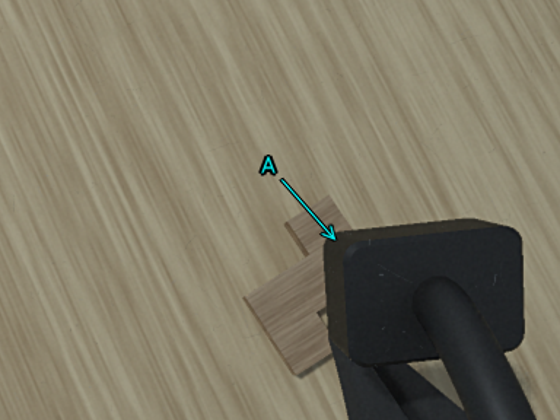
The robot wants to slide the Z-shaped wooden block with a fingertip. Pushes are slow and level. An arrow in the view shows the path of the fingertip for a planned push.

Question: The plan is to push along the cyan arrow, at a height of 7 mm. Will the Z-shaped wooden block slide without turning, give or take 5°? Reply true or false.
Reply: false
